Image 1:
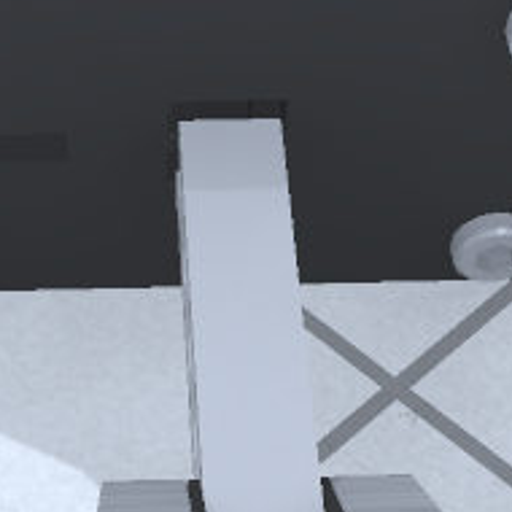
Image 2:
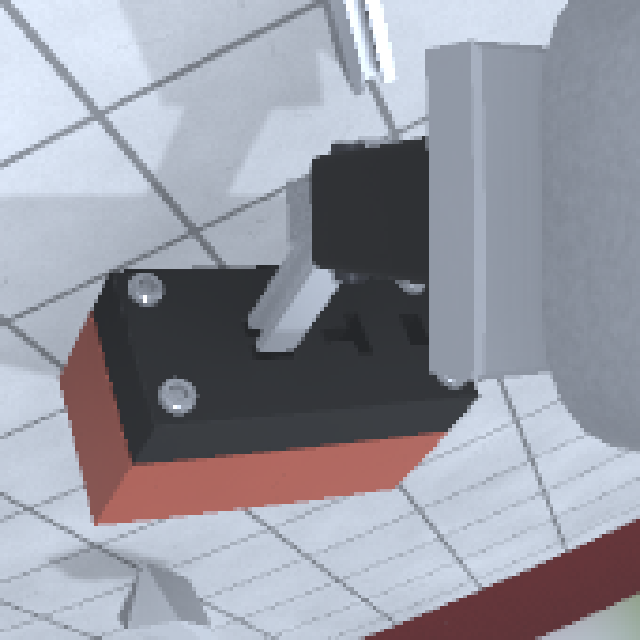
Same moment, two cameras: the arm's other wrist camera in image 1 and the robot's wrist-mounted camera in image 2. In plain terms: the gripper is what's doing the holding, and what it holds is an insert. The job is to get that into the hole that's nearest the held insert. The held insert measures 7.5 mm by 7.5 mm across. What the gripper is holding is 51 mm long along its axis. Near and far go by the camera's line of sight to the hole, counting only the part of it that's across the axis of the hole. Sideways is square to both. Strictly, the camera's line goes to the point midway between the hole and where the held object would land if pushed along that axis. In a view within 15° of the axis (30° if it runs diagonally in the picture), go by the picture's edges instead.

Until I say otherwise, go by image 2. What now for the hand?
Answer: It's lined up and straight, so push it straight in.
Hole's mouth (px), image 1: (226, 143)
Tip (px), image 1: (226, 155)
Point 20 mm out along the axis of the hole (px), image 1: (244, 351)
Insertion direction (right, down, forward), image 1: [-0.01, -0.83, 0.56]
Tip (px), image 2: (270, 335)
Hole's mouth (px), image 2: (268, 339)
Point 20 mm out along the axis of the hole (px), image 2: (309, 276)
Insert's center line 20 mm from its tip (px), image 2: (311, 272)
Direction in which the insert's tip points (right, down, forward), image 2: [-0.24, 0.64, 0.73]
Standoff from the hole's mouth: 1 mm
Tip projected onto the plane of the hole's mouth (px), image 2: (268, 338)
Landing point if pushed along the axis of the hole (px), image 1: (226, 145)
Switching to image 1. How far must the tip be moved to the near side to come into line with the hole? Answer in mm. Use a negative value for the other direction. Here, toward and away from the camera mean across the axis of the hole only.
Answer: 0
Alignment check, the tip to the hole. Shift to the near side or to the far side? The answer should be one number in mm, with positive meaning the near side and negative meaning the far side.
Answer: 0
